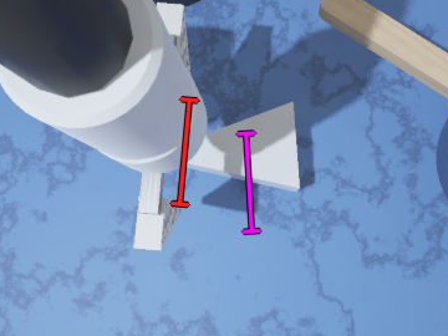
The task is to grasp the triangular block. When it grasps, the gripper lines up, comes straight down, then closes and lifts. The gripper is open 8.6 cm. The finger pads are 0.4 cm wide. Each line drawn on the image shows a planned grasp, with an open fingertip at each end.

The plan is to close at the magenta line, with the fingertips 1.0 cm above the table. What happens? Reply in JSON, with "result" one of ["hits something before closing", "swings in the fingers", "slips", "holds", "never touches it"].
{"result": "hits something before closing"}
